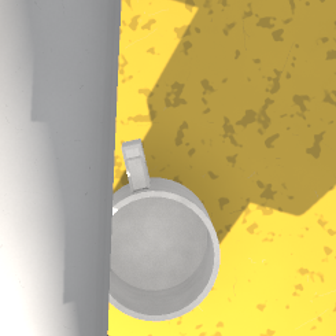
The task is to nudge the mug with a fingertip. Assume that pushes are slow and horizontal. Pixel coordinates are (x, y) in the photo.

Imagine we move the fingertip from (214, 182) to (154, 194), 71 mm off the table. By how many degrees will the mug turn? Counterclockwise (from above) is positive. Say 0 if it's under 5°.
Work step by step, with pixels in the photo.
In the photo, it goes mostly left.
The center of mass is at (152, 234). Projected to the push's height, it's at (152, 243).
The push's line passes above the center of mass.
Pushing left, above the center of mass, turns it counterclockwise.
Answer: 26
